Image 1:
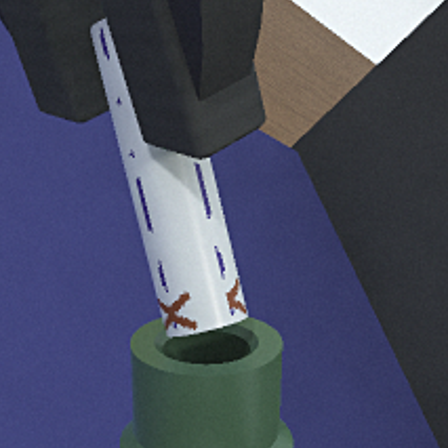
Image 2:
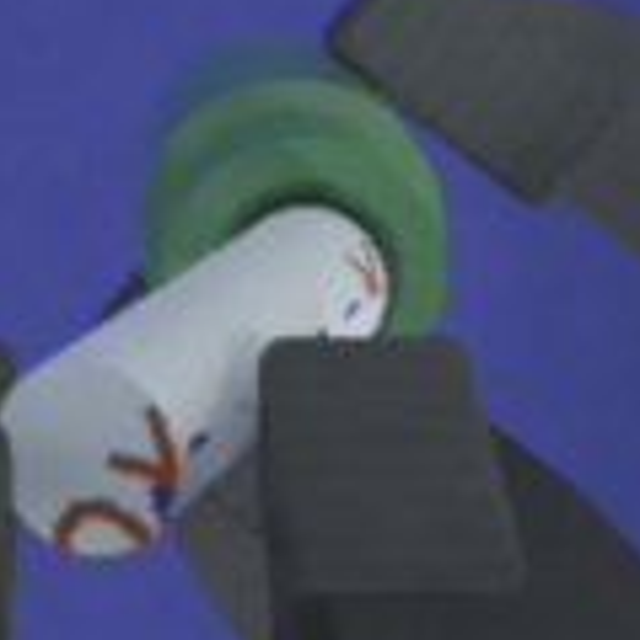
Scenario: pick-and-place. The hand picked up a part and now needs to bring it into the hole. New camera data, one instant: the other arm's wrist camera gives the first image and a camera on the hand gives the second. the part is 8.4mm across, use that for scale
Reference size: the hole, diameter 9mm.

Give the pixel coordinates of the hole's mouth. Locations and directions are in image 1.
(206, 341)
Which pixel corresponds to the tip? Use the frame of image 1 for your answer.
(207, 326)
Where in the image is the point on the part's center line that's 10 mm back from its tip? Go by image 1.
(183, 229)
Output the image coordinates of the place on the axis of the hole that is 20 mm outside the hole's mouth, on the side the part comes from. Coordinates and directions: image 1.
(206, 145)
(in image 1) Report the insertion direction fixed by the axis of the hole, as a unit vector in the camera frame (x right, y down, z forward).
[0.00, 0.92, 0.40]
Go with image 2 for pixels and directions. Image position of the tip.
(310, 283)
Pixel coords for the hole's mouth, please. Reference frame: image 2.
(305, 275)
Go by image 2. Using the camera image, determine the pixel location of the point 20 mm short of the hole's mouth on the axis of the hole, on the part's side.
(338, 379)
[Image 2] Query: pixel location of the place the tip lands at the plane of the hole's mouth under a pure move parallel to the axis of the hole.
(308, 275)
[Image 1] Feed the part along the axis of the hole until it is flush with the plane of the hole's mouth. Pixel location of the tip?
(207, 341)
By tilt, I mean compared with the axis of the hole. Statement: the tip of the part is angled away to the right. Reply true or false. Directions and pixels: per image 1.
true
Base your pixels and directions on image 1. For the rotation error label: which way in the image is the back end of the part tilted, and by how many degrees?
Left, 14°
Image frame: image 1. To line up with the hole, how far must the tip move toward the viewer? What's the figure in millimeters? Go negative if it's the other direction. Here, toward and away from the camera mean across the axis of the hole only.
-0.1
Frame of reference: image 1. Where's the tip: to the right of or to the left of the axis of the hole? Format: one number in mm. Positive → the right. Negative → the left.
0.1
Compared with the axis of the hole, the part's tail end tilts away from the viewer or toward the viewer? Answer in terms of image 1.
Away
